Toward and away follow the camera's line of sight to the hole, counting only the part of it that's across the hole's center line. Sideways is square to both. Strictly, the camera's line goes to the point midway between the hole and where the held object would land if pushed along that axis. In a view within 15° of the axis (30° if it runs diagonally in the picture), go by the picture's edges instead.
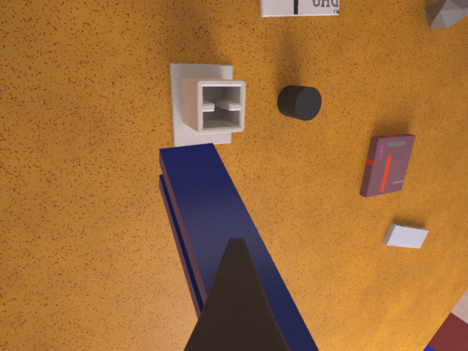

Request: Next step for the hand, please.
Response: Tilt the grasped component's tail end 23° up in the image and 14° toward the camera, pivoting on its leading end. Shift the grasped component 34 mm up in the image and 24 mm away from the camera. Then guide it straight in.

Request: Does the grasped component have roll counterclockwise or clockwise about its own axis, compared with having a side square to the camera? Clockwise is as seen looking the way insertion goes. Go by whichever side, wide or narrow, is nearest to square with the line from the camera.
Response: clockwise
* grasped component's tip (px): (185, 165)
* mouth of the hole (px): (222, 107)
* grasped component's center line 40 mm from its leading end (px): (216, 245)
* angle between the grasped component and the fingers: 36°
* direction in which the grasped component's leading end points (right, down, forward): [-0.38, -0.70, 0.60]
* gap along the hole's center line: 49 mm
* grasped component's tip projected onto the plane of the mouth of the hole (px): (160, 139)
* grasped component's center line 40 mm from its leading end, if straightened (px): (222, 203)
